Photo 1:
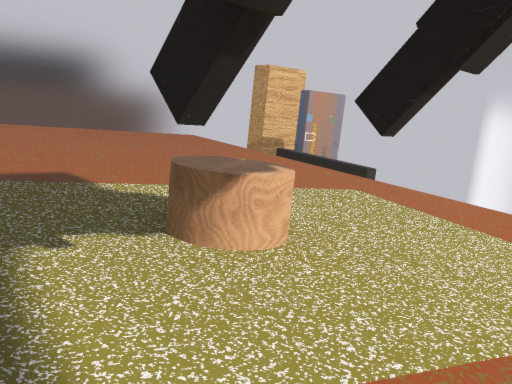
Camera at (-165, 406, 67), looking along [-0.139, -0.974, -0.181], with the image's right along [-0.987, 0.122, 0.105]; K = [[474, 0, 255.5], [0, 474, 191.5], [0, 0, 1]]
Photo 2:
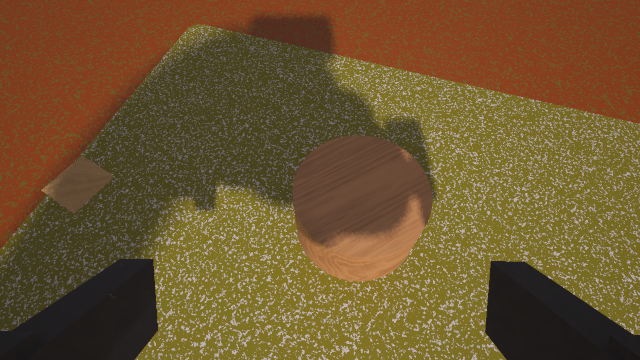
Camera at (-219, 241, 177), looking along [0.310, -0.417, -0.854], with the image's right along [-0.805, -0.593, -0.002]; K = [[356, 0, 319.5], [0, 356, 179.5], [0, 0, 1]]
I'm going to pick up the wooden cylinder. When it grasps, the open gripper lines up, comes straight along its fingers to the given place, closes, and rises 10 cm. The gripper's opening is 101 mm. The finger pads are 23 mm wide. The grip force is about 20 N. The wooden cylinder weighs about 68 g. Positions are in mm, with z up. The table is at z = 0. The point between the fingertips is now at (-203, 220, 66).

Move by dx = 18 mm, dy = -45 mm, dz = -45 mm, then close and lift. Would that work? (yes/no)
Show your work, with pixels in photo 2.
Open fingertips: (242, 217) and (451, 218)
Their height above the table: 21 mm
Way in: clear.
The fingers overlap it by 27 mm from their tips.
Width at the pads: 63 mm
Once gripped, the pads press on it head-on.
Weight: about 68 g
Center of mass: (358, 207)
The pads can hold that.
Answer: yes
